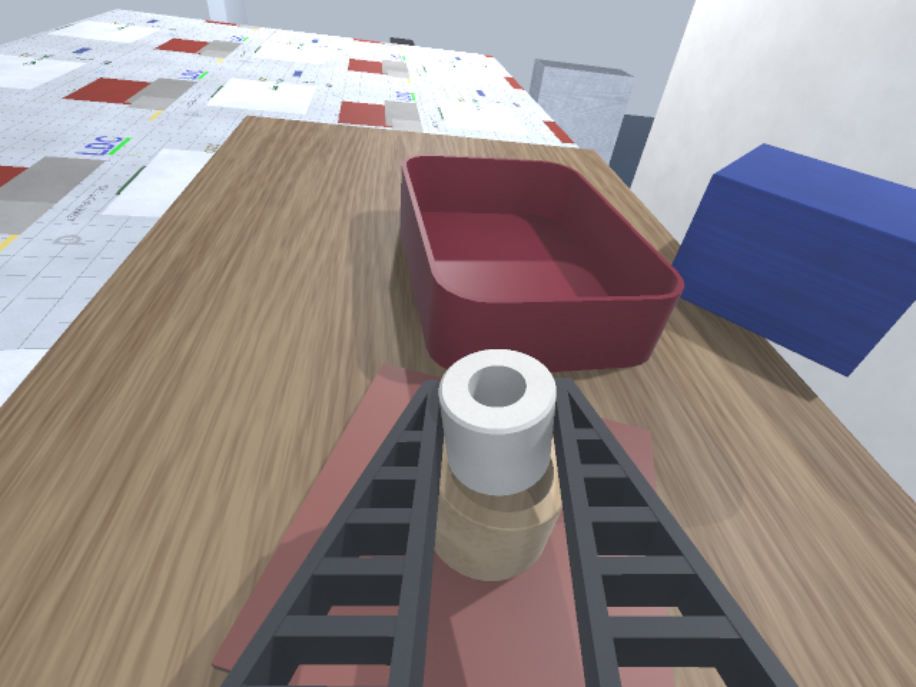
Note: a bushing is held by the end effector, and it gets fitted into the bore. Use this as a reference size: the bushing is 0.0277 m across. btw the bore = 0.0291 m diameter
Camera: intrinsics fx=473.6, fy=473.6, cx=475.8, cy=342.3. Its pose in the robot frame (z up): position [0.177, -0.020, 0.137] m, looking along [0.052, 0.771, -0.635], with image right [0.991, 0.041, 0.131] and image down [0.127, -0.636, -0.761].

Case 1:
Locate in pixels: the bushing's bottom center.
[498, 449]
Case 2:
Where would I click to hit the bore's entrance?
[501, 463]
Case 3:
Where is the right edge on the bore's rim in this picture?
[553, 478]
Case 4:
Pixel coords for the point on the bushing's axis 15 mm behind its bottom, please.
[497, 412]
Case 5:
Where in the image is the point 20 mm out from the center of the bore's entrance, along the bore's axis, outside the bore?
[515, 414]
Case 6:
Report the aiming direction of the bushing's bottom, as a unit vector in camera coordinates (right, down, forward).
[0.04, 0.76, 0.65]
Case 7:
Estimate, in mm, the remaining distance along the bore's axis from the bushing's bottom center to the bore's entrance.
4 mm
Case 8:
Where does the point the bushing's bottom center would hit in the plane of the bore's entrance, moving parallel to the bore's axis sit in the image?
[496, 458]
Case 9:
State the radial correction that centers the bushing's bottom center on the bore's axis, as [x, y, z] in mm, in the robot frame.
[1.5, -1.3, 0.0]
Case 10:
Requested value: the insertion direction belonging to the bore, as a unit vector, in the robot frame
[0.00, 0.00, -1.00]
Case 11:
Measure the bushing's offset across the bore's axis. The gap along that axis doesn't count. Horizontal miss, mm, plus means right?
-2 mm
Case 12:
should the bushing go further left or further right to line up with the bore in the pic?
further right
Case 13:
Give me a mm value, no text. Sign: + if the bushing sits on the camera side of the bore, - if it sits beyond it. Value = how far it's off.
-1
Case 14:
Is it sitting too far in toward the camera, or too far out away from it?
Too far out away from it
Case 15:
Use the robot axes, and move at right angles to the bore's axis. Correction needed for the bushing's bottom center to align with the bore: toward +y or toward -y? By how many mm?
1 mm -y
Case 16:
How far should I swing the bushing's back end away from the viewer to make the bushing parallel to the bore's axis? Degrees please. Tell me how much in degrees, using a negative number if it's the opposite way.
3
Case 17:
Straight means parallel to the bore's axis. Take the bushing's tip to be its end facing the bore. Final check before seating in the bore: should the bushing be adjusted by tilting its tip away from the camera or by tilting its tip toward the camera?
It should be adjusted by tilting its tip 3° toward the camera.
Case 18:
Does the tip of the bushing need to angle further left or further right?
Further left
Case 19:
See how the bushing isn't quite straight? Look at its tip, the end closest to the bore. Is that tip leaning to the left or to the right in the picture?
Right
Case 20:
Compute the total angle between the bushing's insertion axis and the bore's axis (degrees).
10
